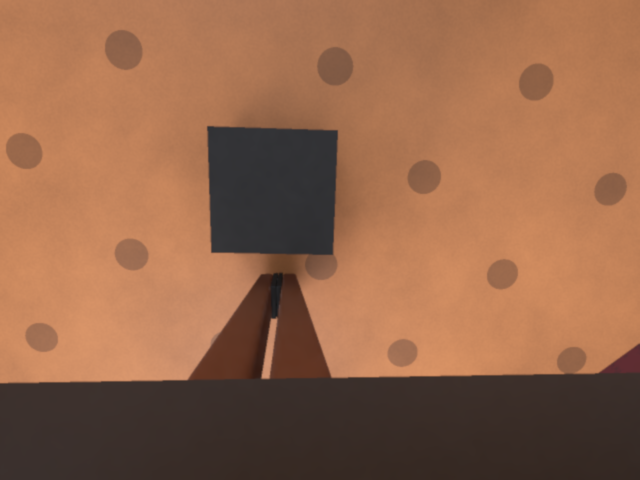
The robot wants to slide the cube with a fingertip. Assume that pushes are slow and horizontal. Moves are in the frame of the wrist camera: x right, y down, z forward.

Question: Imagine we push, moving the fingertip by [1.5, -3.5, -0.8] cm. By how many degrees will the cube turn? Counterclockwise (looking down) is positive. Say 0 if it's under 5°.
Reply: 21

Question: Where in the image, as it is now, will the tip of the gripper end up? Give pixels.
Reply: [318, 194]

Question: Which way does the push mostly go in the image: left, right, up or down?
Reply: up

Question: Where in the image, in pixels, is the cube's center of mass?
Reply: [276, 186]

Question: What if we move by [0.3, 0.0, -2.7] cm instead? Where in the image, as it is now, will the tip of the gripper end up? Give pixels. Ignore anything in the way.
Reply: [278, 297]

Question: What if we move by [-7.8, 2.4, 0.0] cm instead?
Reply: [76, 349]

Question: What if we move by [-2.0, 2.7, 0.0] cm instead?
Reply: [226, 358]
